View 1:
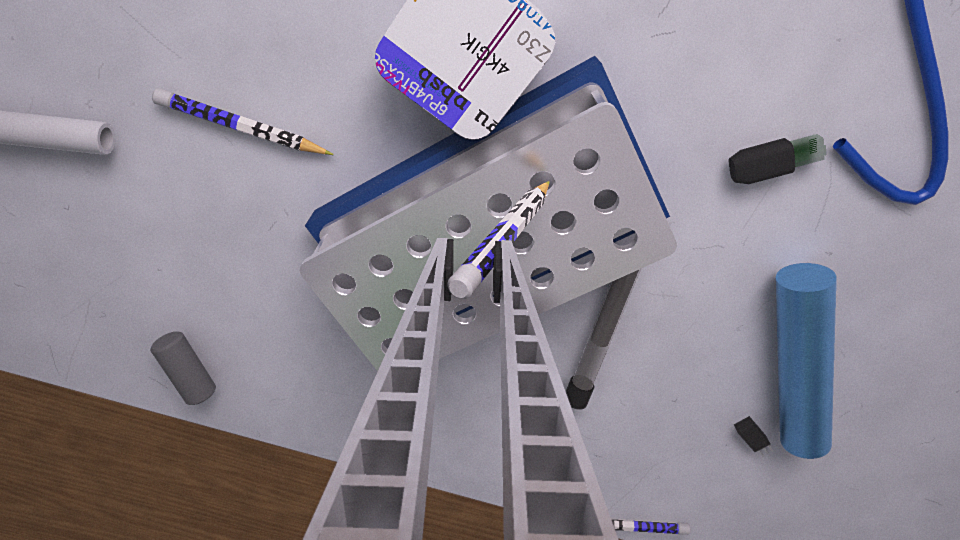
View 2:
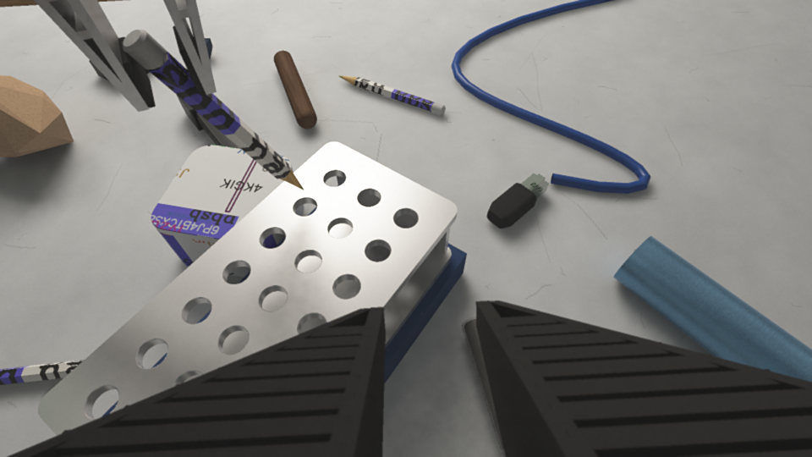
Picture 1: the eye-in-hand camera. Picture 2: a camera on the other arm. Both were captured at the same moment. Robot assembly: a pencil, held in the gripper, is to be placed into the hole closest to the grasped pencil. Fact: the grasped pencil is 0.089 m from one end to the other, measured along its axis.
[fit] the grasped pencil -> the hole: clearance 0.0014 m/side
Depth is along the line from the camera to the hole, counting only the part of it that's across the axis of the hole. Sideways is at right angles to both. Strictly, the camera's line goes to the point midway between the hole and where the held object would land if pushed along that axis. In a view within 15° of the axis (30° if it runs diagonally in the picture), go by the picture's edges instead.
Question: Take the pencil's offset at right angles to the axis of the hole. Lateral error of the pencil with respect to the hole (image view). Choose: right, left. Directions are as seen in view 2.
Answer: Right

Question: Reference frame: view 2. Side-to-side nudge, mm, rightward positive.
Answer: -1.5 mm

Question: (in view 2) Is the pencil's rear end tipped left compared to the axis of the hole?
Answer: yes

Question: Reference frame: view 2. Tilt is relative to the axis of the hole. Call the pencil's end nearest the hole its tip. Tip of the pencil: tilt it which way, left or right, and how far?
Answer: 21° to the left

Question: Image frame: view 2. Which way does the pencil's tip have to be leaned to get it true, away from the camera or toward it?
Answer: Toward
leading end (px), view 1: (548, 182)
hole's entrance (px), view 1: (542, 183)
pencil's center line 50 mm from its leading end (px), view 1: (505, 233)
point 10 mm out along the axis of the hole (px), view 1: (544, 192)
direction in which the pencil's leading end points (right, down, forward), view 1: [0.38, -0.45, 0.80]
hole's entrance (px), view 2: (305, 206)
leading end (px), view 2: (303, 189)
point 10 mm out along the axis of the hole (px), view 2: (300, 192)
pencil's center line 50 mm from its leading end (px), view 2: (227, 122)
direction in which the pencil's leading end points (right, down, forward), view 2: [0.33, 0.41, 0.85]
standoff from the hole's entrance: 6.9 mm
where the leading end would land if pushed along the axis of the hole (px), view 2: (306, 199)
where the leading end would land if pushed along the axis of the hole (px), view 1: (547, 176)

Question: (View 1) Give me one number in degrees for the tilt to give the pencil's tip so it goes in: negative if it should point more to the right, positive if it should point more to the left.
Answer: +21°

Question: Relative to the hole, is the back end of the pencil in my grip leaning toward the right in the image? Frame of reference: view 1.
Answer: No
